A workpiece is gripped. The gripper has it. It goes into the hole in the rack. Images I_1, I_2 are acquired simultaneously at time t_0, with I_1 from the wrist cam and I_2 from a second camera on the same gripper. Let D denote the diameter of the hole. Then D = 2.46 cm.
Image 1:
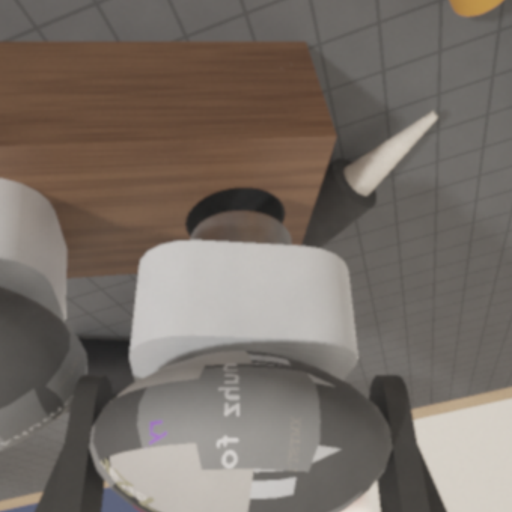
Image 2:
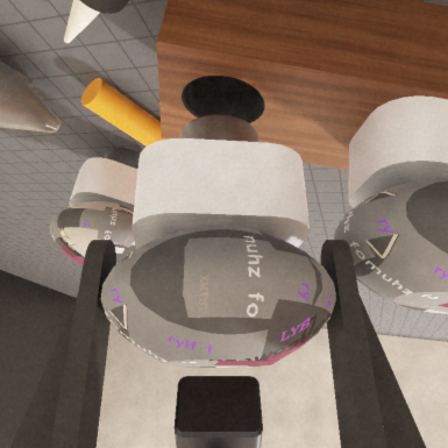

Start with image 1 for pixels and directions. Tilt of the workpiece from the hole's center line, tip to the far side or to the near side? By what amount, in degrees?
1° to the near side

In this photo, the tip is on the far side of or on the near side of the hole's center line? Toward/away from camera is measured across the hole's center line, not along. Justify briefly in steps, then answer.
Image 1: tip at [240, 239], hole at [235, 221]
Image 2: tip at [218, 136], hole at [222, 103]
Let g be the gap along the axis, d the offset away from image 1's camera, and s the offset to the right in image 1
s ≈ 0.5 mm
In image 1 it looks 4.6 mm out along the axis: 0.8 g + 0.61 d = 4.6
In image 2 it looks 10.3 mm out along the axis: 0.81 g - 0.57 d + 0.11 s = 10.3
Solving: g = 9.3 mm, d = -4.7 mm
Final answer: Near side

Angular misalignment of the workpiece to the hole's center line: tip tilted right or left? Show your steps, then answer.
Tip at [240, 239]
50 mm back along its center line: [240, 451]
If it were straight, that would be at [277, 447]
The difference has a component of 36.7 px left
At about 5.11 px/mm, that's 36.7 / 5.11 = 7.2 mm
Its back end leans asin(7.2 / 50) = 8° that way, so its tip points right
Final answer: Right
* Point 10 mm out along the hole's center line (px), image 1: [241, 252]
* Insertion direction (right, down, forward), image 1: [-0.14, -0.85, 0.50]
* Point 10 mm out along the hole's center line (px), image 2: [218, 130]
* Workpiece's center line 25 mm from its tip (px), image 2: [218, 211]
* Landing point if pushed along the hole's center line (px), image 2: [222, 111]
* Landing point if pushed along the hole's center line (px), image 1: [235, 209]
